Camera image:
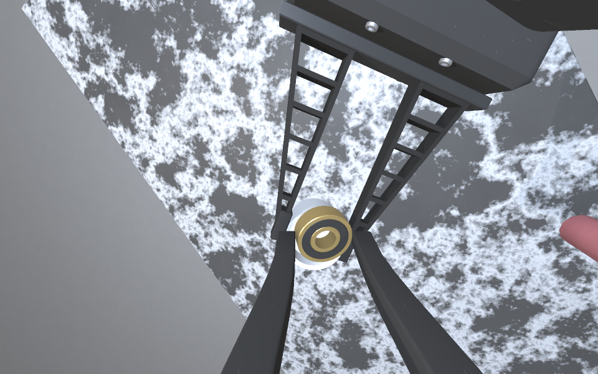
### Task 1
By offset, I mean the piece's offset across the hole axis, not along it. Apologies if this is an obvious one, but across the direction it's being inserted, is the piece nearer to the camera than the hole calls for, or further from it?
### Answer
nearer
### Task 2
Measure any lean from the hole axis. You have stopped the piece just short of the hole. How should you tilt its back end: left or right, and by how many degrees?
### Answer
Left, 10°
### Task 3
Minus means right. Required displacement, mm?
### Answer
3.8 mm
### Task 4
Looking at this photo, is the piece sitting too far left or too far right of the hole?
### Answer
It's sitting too far right.
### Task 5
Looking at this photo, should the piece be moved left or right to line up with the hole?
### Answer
It should be moved left.
